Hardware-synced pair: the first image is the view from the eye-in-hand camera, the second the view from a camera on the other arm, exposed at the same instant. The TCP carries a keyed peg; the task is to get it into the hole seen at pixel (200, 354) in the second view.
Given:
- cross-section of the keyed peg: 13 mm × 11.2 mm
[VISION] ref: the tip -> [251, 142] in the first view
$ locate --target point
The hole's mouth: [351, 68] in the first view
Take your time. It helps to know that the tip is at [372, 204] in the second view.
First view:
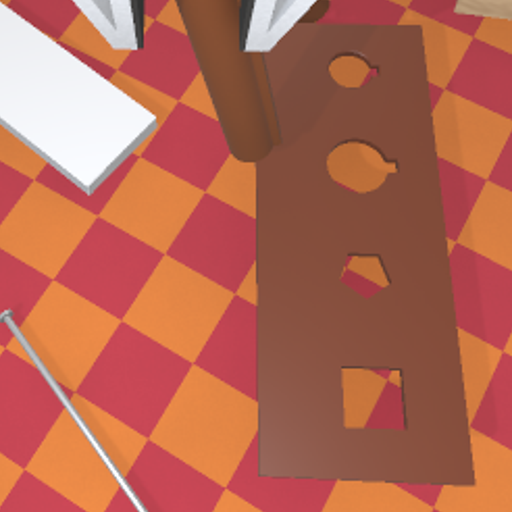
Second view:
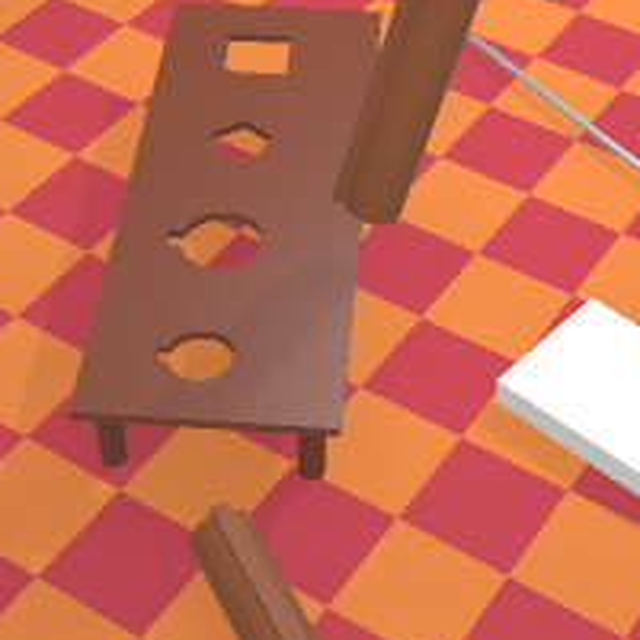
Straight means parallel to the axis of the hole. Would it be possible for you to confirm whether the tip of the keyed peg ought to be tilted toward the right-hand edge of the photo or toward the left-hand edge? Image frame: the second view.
It ought to be tilted toward the right-hand edge.
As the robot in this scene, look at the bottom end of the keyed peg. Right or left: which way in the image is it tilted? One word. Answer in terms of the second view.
left
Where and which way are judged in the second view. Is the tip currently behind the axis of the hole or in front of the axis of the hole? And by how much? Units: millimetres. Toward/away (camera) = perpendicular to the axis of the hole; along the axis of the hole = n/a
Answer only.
behind, 27 mm
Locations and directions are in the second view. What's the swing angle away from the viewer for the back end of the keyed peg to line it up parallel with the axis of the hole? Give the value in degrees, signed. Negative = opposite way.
+1
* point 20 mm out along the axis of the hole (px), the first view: [368, 21]
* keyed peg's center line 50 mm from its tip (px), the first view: [212, 13]
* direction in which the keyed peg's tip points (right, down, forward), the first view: [0.26, 0.38, 0.89]
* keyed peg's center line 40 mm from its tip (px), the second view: [432, 35]
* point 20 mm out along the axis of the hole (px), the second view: [194, 272]
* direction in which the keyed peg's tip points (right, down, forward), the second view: [-0.25, 0.73, 0.64]
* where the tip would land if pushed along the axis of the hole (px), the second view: [371, 247]
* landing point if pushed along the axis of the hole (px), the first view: [247, 163]
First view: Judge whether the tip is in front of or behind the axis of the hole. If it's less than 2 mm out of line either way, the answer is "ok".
in front
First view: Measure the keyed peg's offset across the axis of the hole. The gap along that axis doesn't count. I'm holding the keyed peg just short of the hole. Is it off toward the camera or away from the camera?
It's off toward the camera.
